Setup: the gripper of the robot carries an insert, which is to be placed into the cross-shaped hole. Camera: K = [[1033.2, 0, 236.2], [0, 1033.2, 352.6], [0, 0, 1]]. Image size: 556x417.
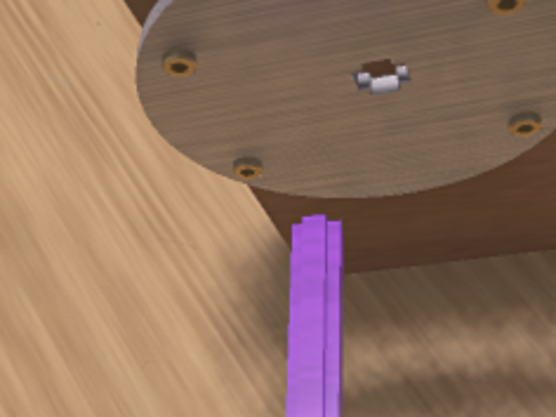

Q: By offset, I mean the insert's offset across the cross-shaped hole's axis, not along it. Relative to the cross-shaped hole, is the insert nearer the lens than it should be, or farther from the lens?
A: Farther

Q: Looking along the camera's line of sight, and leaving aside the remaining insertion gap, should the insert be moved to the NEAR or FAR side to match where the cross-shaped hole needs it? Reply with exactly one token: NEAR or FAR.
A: NEAR

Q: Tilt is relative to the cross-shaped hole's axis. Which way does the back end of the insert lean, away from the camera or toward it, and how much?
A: Toward the camera, 7 degrees.

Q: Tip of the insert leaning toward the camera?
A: No

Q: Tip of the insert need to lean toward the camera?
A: Yes

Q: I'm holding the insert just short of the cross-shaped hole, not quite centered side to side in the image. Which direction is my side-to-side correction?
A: Rightward.
